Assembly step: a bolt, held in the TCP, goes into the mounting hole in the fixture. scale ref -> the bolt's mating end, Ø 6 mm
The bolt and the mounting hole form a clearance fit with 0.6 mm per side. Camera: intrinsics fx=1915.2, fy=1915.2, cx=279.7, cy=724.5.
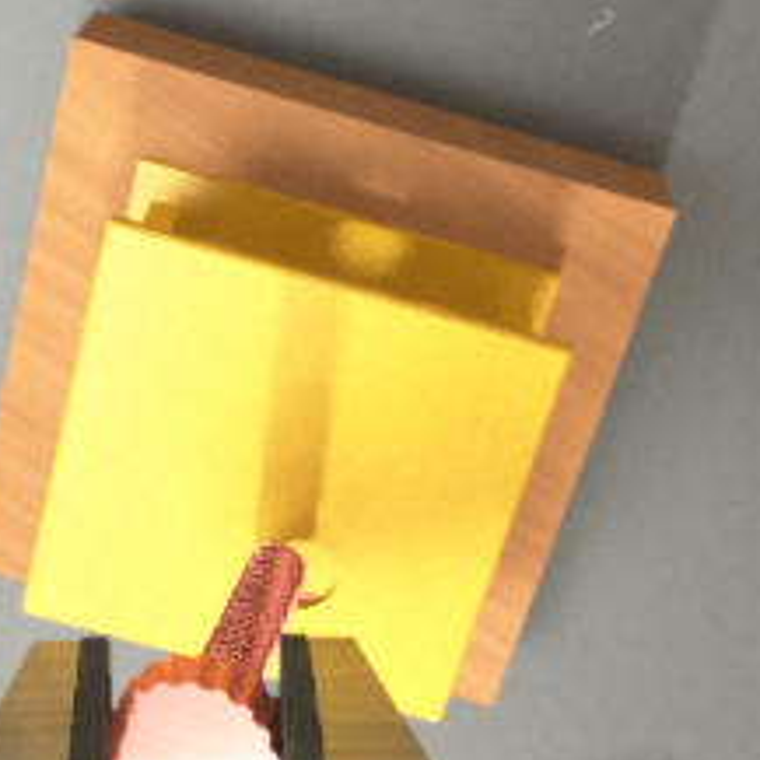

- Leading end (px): [277, 569]
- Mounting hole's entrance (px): [301, 575]
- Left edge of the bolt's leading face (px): [247, 562]
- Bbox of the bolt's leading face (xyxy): [247, 541, 306, 596]
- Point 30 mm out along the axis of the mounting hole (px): [279, 732]
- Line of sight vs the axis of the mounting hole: 25.9°
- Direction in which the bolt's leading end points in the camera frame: [0.19, -0.50, 0.85]
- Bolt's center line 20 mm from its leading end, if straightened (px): [260, 669]
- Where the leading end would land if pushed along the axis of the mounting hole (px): [278, 559]
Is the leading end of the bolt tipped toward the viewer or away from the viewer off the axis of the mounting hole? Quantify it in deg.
Toward, 1.1°
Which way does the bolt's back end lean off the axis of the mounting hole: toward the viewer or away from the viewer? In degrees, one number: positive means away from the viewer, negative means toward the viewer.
+1.1
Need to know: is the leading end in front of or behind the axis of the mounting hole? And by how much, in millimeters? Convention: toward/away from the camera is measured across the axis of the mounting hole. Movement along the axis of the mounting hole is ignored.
In front, 1.3 mm
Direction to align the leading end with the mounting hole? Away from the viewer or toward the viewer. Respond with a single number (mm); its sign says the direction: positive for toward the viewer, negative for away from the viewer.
-1.3
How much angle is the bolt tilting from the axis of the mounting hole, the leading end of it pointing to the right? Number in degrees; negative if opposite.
+7.1
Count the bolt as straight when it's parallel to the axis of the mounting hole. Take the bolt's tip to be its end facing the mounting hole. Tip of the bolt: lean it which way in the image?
Left
